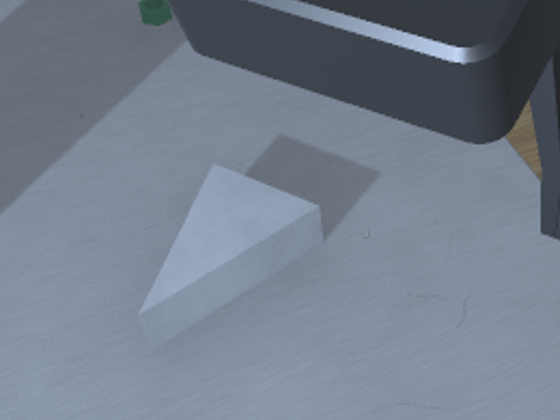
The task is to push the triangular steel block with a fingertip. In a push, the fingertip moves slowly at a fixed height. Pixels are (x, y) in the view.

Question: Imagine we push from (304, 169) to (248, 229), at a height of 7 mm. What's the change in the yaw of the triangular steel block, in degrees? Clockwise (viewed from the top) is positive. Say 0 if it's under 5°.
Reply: 0
